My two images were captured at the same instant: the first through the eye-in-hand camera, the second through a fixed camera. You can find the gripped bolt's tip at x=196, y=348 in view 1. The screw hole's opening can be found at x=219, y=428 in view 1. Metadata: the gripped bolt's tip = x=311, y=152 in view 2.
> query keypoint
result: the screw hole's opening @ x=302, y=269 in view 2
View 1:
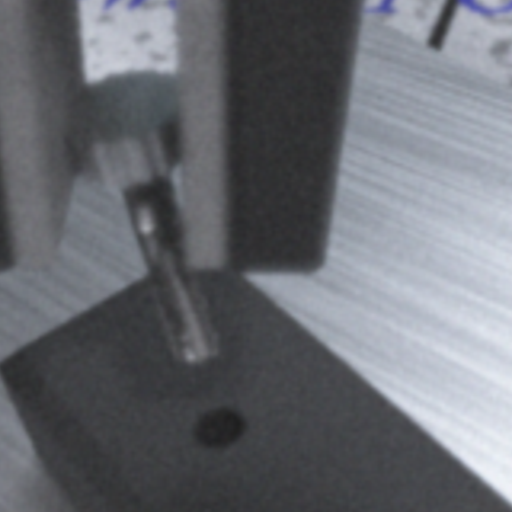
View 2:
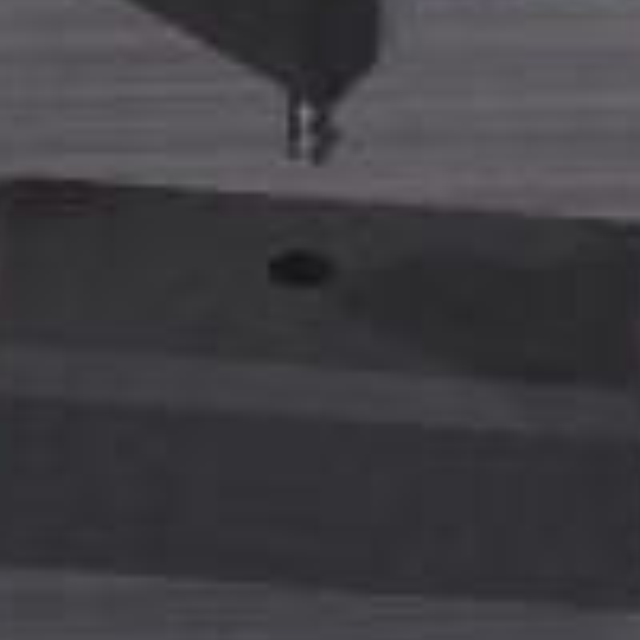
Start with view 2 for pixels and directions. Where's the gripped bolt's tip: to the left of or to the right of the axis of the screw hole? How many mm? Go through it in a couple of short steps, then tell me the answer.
Tip at x=311, y=152, screw hole at x=302, y=269
Gap along the axis ≈ 7.4 mm
Pushed straight in, it lands at x=306, y=271
Its miss has a component of 3.4 px to the right
Scale that way ≈ 19.21 px/mm
Offset = 3.4 / 19.21 = 0.2 mm
Answer: right, 0.2 mm

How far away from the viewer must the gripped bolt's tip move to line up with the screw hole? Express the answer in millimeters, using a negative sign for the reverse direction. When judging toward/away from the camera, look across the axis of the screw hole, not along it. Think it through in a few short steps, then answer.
View 2: tip at x=311, y=152, screw hole at x=302, y=269
View 1: tip at x=196, y=348, screw hole at x=219, y=428
Let g be the gap along the axis, d the offset away from view 2's camera, and s the offset to the right in view 2
s ≈ 0.2 mm
In view 2 it looks 6.1 mm out along the axis: 0.84 g + 0.55 d = 6.1
In view 1 it looks 0.1 mm across the axis (right is positive): -0.91 d - 0.41 s = 0.1
Solving: g = 7.4 mm, d = -0.2 mm
Answer: 0.2
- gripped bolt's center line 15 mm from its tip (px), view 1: x=138, y=158
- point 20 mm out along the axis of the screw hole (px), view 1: x=149, y=196
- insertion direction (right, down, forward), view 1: [0.18, 0.72, 0.67]
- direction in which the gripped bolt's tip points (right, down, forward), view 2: [-0.12, 0.83, 0.55]
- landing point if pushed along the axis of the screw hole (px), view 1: x=219, y=425
